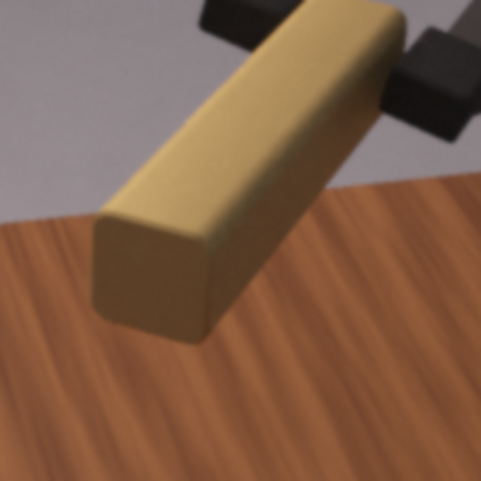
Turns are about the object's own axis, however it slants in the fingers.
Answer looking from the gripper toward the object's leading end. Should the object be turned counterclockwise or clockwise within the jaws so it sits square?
Counterclockwise
